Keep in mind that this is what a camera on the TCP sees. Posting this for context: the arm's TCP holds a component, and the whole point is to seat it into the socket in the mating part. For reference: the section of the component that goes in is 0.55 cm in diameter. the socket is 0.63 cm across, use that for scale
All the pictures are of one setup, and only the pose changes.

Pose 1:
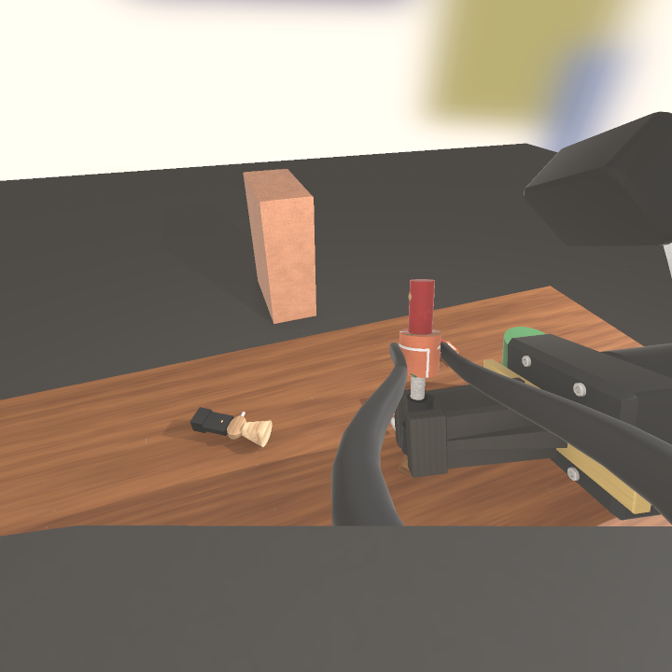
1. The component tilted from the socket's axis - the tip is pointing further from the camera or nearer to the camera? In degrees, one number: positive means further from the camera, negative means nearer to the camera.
0
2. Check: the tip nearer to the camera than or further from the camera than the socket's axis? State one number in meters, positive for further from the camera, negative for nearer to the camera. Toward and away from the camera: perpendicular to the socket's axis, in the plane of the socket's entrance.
-0.0022
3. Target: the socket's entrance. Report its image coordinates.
(420, 397)

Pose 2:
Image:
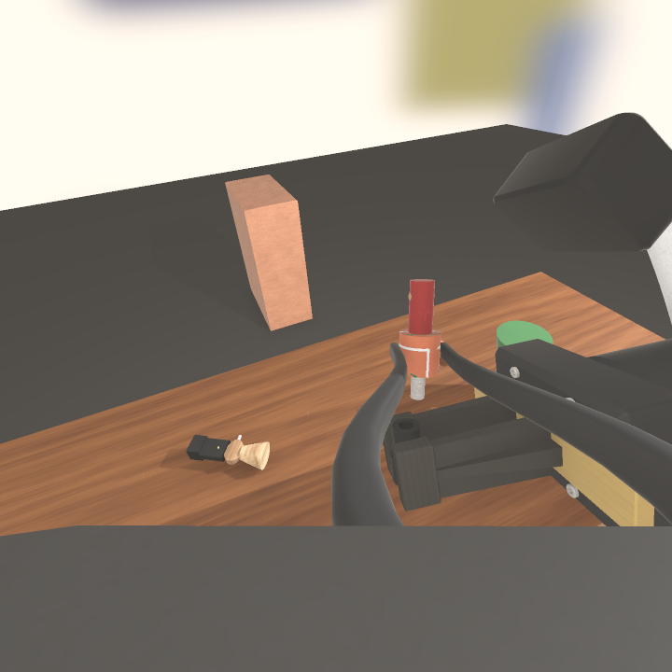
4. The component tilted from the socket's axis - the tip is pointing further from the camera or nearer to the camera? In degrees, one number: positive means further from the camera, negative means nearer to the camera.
-1
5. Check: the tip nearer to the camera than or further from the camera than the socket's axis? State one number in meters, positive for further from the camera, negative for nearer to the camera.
0.0080
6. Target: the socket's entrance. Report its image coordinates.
(406, 425)

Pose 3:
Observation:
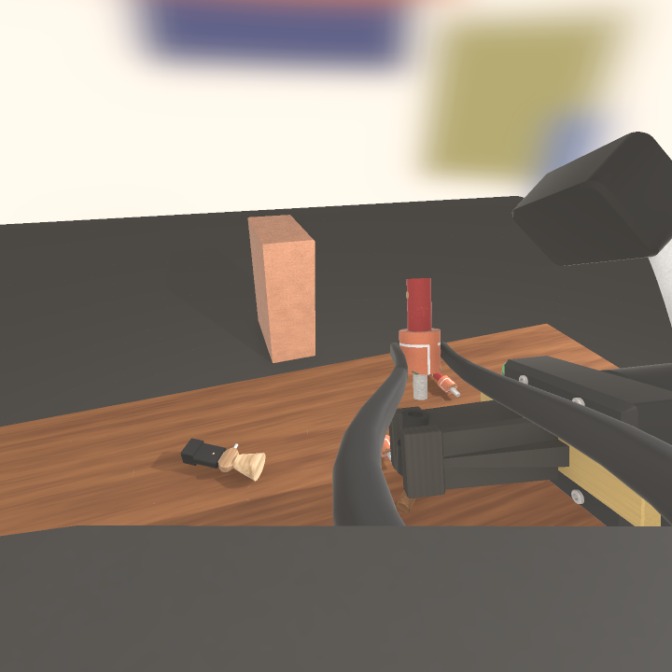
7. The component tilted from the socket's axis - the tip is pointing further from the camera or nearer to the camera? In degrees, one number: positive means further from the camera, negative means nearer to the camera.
1
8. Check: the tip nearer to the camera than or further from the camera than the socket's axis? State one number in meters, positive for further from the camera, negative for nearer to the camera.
0.0011
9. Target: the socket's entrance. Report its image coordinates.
(415, 414)

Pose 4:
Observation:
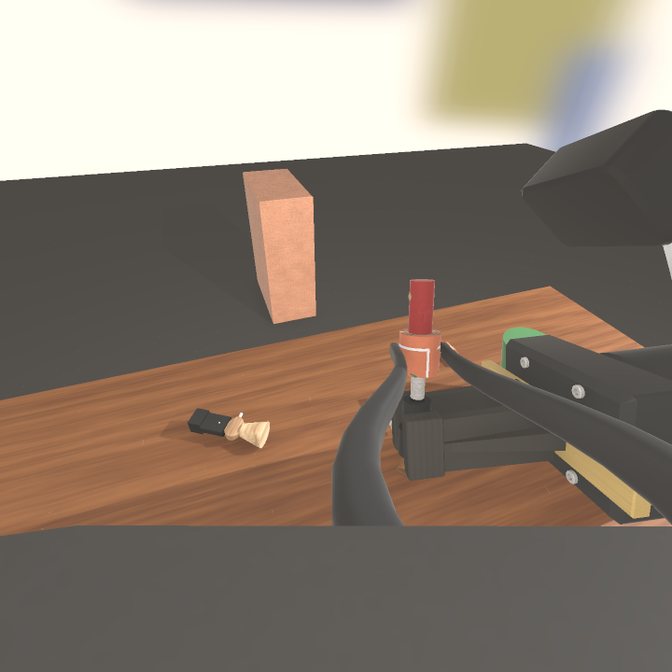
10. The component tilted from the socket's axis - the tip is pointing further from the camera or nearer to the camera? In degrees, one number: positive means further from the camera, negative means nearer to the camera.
0
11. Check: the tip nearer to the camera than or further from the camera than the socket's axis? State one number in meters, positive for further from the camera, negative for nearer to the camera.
0.0000
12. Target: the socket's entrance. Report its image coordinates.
(417, 399)

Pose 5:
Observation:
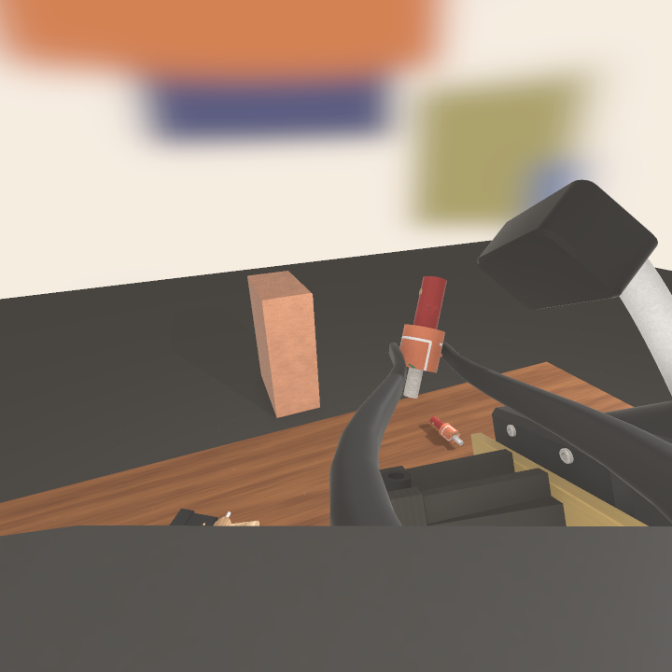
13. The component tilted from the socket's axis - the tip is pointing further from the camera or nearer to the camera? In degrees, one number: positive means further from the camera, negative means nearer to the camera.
-3
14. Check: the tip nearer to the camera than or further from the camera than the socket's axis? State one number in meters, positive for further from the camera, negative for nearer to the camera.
0.0077
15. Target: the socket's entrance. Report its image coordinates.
(396, 475)

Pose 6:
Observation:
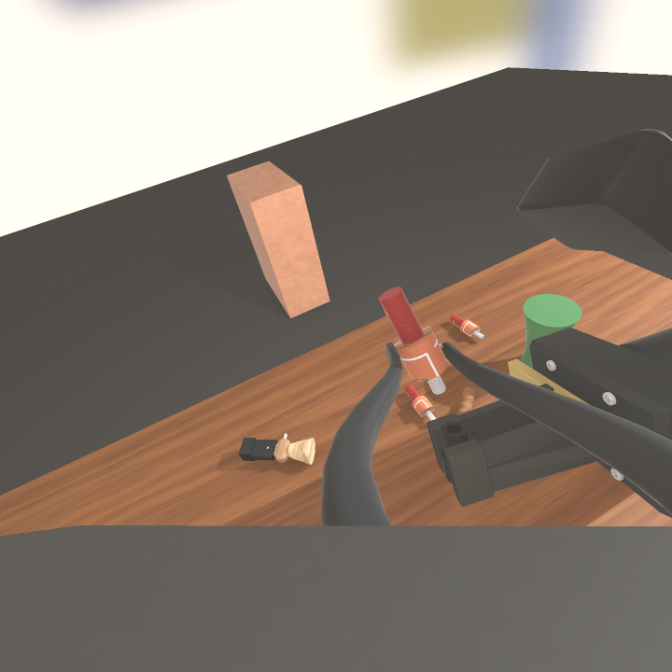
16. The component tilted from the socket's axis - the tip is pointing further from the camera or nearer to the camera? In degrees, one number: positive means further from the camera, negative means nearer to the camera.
8
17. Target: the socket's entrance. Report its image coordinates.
(454, 428)

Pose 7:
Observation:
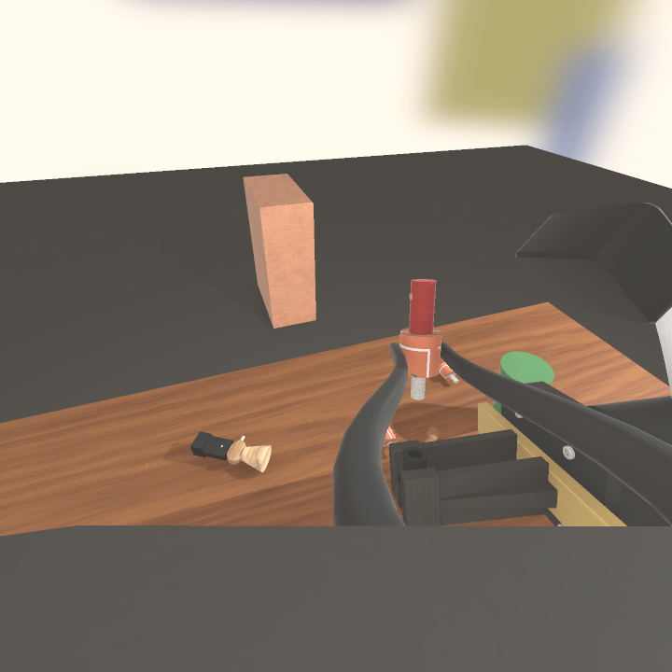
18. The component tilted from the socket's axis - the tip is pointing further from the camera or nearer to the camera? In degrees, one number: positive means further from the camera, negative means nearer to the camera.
0
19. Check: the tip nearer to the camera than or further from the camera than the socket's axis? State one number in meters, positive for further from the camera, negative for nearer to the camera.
0.0001
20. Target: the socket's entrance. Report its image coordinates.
(415, 454)

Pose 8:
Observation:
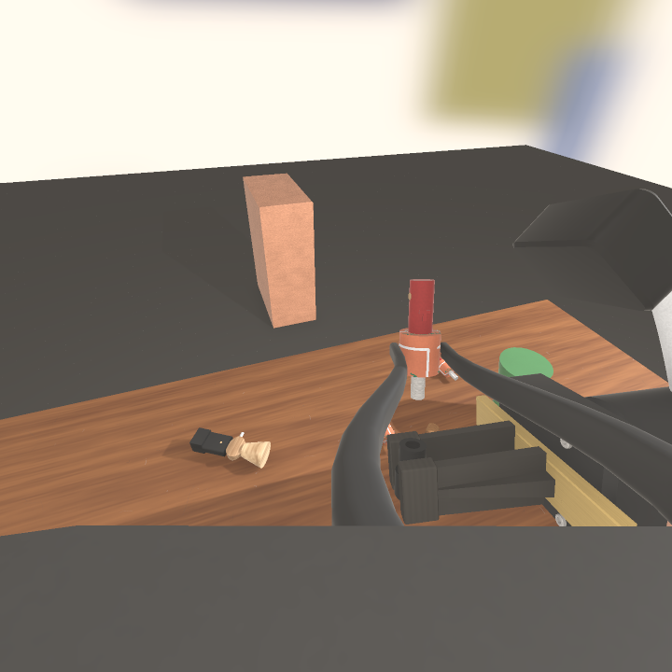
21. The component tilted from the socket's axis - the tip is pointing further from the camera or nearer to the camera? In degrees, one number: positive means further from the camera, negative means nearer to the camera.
-1
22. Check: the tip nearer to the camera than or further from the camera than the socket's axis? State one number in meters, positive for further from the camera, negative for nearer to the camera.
-0.0012
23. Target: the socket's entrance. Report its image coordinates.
(412, 444)
